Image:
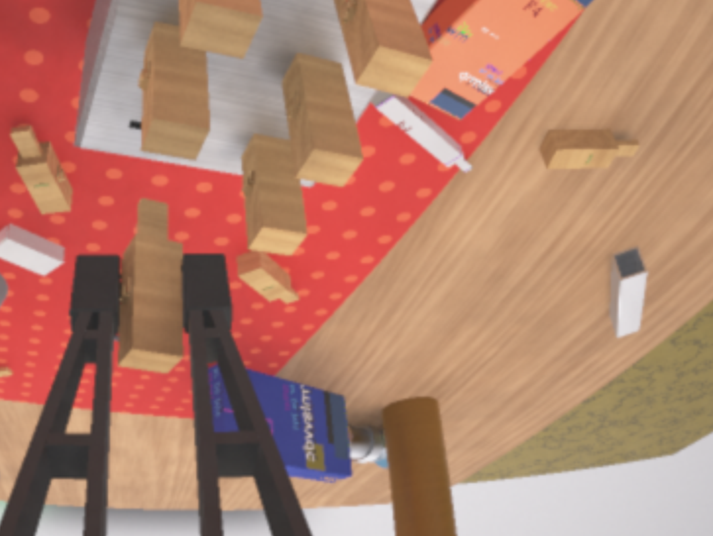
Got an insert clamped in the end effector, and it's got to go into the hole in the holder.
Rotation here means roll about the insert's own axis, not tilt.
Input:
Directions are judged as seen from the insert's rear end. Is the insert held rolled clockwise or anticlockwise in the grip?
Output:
clockwise
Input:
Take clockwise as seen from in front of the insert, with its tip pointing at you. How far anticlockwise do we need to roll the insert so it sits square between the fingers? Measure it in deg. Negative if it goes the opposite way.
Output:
-20
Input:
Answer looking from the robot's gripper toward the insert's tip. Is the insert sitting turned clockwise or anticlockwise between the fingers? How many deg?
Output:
clockwise, 20°
